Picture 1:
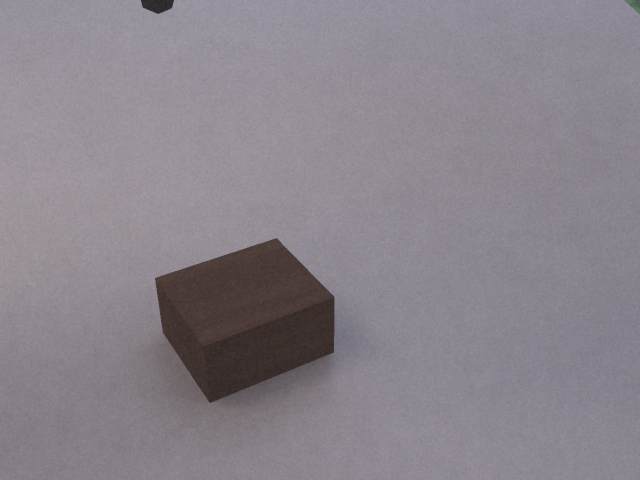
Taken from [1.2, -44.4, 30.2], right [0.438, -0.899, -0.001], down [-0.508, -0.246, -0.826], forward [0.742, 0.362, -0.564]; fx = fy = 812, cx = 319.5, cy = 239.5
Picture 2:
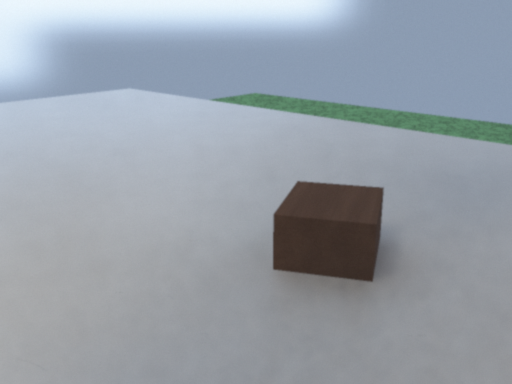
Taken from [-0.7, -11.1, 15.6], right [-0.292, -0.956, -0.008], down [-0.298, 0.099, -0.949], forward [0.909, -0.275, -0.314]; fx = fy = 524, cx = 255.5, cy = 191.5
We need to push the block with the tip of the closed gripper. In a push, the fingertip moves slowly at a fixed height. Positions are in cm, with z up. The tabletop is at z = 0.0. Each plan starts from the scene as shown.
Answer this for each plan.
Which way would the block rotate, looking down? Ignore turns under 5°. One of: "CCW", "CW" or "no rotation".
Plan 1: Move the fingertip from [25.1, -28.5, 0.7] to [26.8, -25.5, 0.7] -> CW
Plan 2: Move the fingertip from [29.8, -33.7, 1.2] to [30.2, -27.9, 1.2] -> CCW
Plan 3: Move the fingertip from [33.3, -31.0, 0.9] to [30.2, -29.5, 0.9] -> CW
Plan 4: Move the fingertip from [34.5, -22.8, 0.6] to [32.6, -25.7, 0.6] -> CW
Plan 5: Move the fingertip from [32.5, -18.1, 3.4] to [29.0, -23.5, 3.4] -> CCW
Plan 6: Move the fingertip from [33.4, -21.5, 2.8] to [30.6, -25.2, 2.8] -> no rotation
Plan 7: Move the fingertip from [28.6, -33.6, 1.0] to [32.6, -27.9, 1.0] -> CCW
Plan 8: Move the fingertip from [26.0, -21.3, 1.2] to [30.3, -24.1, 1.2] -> CW
